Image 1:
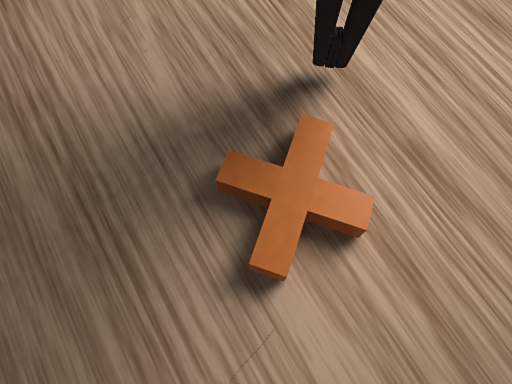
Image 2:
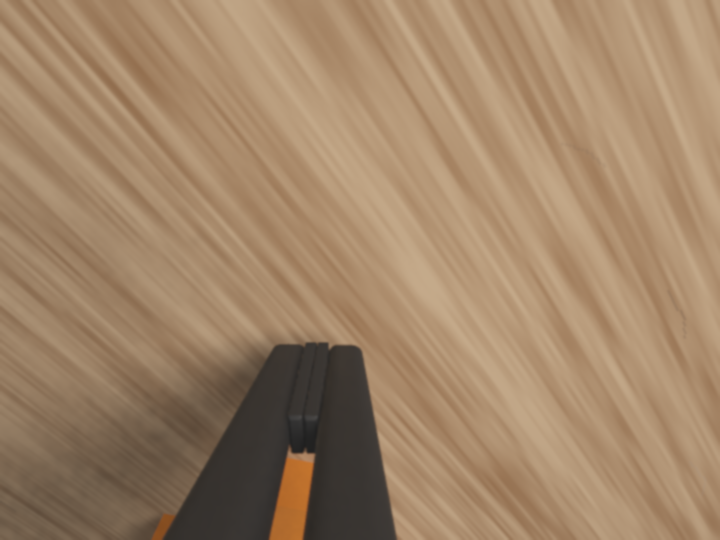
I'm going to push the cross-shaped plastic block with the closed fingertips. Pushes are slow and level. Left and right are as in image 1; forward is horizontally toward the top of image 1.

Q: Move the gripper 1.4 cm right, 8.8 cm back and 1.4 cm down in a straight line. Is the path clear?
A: No.
